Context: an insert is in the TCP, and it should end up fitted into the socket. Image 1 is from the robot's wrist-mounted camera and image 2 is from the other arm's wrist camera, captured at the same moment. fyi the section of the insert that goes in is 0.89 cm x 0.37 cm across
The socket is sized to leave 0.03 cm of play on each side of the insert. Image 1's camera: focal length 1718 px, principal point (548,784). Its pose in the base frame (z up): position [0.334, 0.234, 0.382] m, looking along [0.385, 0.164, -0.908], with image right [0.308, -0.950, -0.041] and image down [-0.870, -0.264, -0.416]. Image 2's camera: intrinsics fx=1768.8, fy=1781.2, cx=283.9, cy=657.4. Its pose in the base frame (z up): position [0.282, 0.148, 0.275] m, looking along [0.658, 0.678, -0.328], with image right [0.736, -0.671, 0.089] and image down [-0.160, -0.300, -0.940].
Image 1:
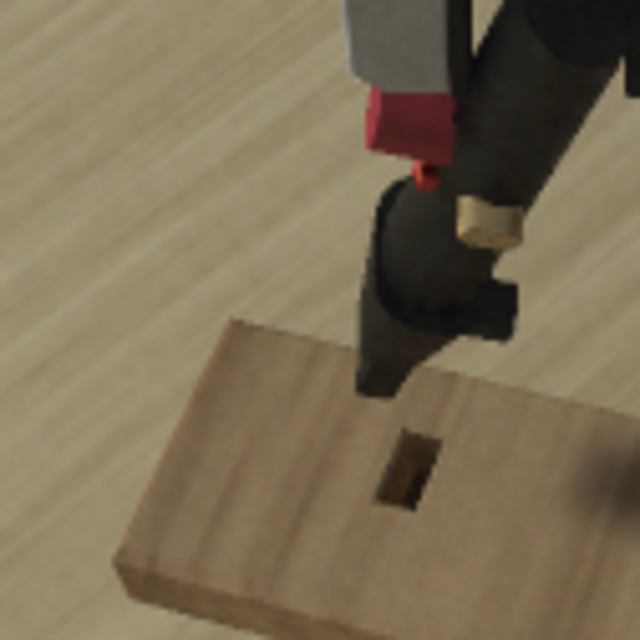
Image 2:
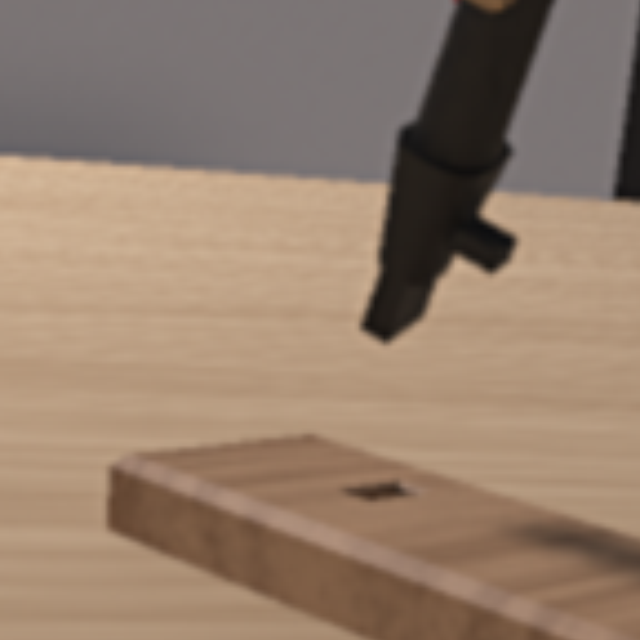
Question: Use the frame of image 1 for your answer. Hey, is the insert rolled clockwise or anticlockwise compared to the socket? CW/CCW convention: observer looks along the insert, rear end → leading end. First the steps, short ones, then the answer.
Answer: Across its leading end, its midline runs from (357,353) to (392,359)
Matched to the socket, that would run from (359,348) to (391,364)
So it's rolled about 18° anticlockwise
Answer: Anticlockwise

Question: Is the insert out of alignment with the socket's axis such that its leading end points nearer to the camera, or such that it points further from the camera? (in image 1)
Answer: Further

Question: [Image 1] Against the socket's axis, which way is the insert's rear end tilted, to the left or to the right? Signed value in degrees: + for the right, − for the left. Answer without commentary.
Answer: 17

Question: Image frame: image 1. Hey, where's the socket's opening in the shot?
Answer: (411,468)

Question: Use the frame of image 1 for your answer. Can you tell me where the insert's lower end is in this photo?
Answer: (375,356)

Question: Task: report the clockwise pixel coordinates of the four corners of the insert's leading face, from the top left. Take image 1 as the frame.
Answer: (360,312), (394,318), (390,400), (355,394)

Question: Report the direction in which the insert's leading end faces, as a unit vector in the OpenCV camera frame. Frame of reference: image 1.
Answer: [-0.31, 0.14, 0.94]

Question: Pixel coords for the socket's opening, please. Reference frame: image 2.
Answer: (385,491)

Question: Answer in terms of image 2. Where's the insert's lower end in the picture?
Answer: (391,324)

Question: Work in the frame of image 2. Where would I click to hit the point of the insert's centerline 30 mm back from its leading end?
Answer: (476,83)

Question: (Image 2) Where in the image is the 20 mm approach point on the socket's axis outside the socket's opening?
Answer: (403,320)

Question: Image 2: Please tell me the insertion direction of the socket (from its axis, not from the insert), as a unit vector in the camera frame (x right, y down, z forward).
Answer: [-0.09, 0.94, 0.33]

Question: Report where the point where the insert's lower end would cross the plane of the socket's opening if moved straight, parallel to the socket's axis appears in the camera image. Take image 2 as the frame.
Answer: (373,489)

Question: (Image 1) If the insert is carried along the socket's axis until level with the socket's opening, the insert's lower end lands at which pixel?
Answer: (398,471)
